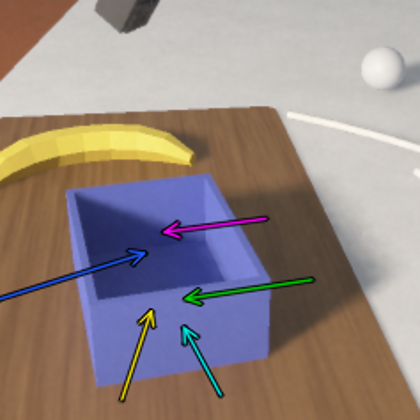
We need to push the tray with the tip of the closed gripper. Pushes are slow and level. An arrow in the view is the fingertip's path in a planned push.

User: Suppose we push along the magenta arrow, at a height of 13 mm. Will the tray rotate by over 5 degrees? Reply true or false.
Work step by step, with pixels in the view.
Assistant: The push goes from [266, 218] to [164, 232].
In the view, it goes mostly left.
The center of mass is at [160, 276]. Projected to the push's height, it's at [160, 283].
The push's line passes above the center of mass.
Pushing left, above the center of mass, turns it counterclockwise.
Answer: true
